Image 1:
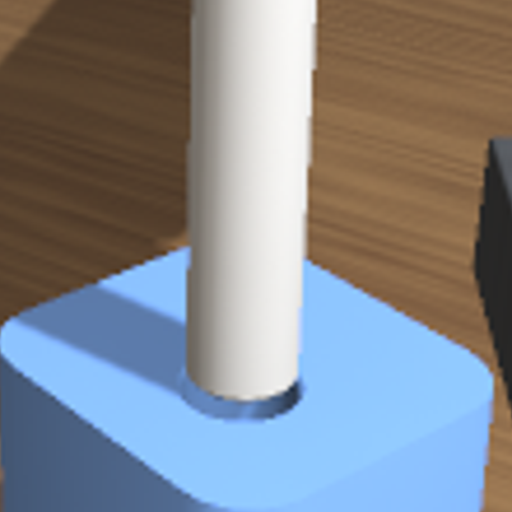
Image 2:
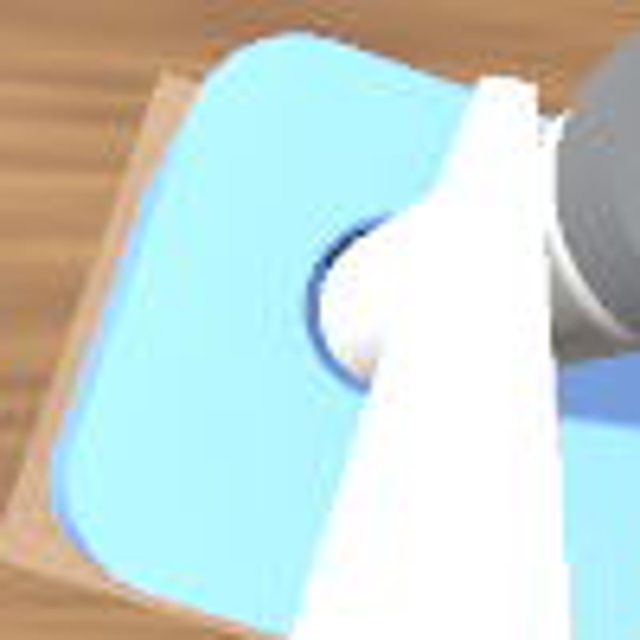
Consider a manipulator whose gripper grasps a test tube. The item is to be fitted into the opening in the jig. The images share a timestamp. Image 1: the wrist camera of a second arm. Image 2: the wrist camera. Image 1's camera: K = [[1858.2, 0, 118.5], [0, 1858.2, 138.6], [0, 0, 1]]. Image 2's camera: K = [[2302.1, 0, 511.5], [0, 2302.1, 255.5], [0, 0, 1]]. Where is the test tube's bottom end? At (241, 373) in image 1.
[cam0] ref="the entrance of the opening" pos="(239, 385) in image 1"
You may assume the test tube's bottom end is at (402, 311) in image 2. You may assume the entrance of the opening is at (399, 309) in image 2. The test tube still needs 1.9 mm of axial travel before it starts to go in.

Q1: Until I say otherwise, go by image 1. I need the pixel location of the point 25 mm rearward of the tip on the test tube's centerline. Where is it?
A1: (246, 227)

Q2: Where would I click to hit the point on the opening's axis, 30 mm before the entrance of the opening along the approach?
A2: (246, 209)

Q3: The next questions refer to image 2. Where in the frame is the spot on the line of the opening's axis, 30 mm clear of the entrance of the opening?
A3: (460, 283)

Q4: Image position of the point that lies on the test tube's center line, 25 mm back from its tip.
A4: (454, 291)

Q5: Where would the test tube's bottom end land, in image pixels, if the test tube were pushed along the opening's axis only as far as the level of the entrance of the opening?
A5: (399, 312)

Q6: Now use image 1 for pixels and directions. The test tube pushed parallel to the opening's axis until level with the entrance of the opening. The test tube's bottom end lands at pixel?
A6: (241, 384)

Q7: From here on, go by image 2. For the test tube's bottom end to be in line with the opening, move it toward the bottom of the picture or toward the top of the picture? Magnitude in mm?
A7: up, 0.4 mm
